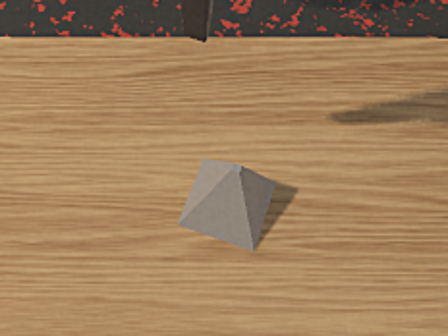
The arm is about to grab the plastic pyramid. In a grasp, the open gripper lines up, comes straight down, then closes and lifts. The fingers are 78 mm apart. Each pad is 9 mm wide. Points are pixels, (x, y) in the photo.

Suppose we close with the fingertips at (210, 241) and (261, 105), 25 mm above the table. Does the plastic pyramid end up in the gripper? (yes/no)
yes
